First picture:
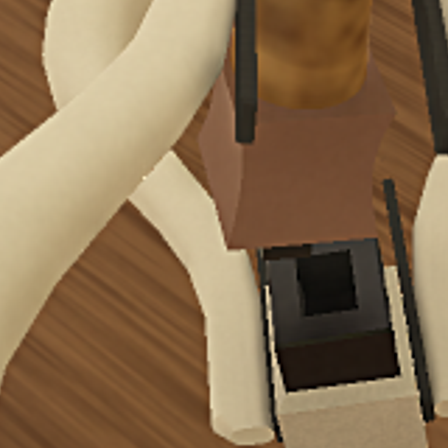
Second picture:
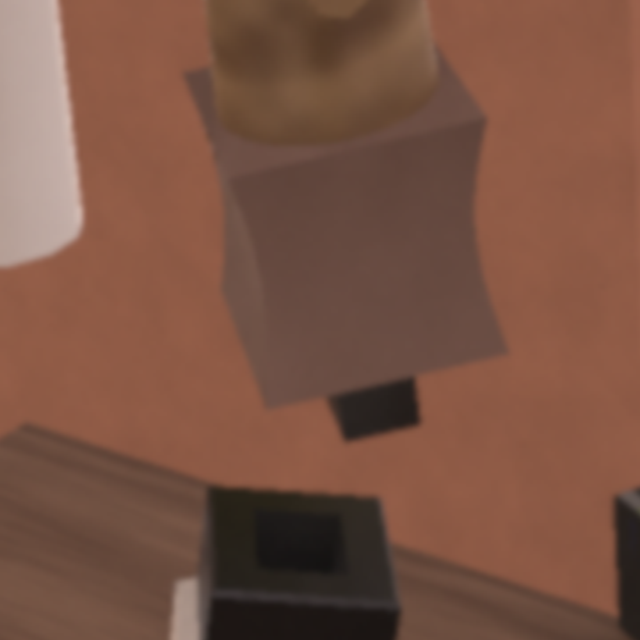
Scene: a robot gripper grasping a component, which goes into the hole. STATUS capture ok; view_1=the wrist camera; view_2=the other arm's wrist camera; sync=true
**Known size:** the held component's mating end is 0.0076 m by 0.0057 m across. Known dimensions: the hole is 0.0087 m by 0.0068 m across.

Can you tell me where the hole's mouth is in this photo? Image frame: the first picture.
(326, 282)

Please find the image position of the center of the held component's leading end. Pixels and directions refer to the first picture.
(279, 235)

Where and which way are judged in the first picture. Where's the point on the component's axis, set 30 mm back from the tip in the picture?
(301, 30)

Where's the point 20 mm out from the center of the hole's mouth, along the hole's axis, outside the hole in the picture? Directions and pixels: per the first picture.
(300, 169)

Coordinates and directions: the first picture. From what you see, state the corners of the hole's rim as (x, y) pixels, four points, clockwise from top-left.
(294, 257), (349, 249), (358, 308), (301, 317)

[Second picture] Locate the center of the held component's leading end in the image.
(370, 408)

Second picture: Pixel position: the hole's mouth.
(300, 541)

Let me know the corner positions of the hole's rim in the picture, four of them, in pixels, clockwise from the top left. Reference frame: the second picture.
(253, 508), (340, 514), (349, 575), (257, 568)

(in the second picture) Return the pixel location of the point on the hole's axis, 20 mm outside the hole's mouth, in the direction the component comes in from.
(331, 302)

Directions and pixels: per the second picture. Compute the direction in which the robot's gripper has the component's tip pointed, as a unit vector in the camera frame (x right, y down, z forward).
[0.21, 0.81, 0.54]

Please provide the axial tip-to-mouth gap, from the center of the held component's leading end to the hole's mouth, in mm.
11 mm

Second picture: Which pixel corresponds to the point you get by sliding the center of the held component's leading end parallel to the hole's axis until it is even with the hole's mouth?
(352, 535)

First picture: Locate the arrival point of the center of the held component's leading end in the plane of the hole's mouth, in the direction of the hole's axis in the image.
(293, 296)

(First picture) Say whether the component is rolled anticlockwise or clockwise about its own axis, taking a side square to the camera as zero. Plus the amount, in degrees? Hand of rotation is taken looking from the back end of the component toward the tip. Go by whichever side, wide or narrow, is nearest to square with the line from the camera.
anticlockwise, 17.7°

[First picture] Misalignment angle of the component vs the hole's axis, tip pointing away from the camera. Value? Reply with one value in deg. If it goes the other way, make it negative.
-3.1

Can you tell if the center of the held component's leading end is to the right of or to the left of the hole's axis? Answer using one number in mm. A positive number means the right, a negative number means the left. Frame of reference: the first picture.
-4

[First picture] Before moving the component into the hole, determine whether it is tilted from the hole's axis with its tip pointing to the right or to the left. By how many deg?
left, 14.6°

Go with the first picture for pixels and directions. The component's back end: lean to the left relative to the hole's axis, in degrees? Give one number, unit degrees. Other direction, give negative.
-14.6

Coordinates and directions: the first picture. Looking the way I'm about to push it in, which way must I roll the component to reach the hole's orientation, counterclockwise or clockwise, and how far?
Clockwise, 8.7°.

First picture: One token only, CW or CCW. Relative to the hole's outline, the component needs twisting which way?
CW

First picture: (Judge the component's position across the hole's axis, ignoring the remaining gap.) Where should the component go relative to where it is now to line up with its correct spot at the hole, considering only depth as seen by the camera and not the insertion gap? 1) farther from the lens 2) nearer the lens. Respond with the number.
1

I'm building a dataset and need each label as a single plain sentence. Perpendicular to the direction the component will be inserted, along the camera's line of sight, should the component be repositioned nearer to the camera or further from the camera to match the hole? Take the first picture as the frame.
It should be repositioned further from the camera.
